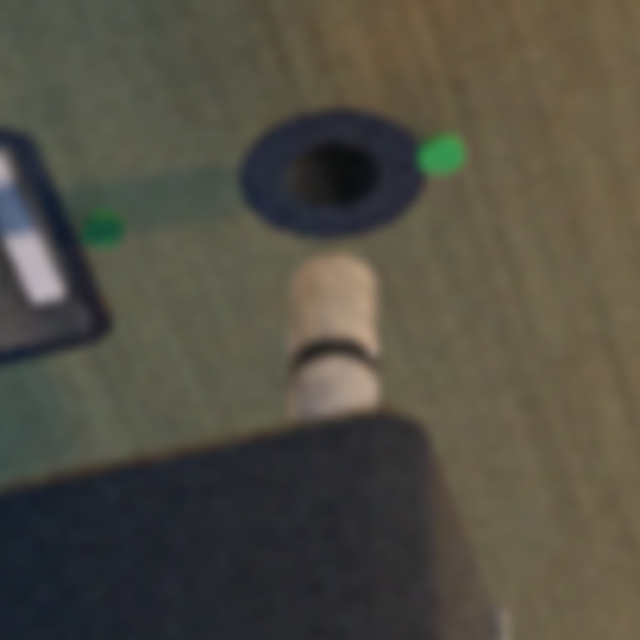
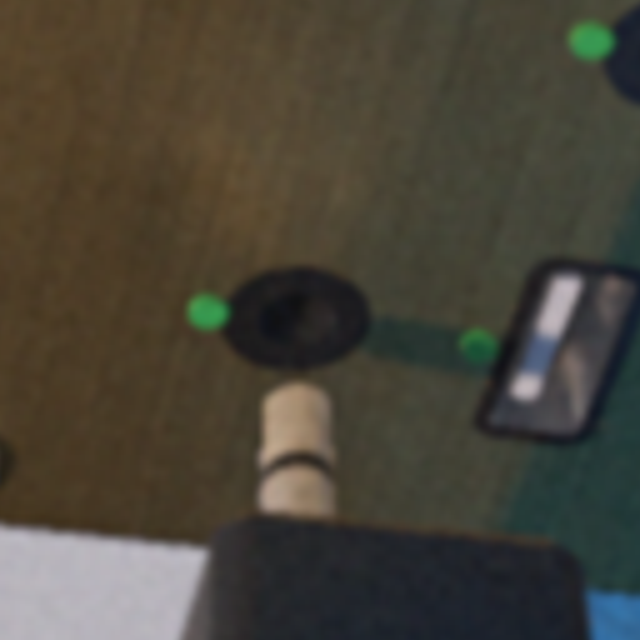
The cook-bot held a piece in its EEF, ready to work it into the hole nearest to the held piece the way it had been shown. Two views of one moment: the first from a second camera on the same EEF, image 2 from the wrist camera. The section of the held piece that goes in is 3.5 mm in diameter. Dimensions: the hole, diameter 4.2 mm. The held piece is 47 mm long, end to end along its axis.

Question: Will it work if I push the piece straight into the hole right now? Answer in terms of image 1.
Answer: Yes. It's lined up and straight, so slide it straight in.
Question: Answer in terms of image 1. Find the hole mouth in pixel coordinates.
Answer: (333, 174)
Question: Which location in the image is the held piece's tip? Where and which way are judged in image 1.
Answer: (331, 273)
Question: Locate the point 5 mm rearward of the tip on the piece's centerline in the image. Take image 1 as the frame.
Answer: (333, 382)
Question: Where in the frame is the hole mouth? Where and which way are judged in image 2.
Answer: (295, 319)
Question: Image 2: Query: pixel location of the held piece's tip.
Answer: (297, 399)
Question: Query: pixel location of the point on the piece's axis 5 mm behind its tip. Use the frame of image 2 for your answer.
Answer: (297, 487)
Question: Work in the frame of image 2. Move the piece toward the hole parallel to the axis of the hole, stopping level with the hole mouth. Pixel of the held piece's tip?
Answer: (298, 321)
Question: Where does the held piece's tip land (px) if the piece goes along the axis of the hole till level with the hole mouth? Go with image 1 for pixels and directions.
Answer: (328, 174)
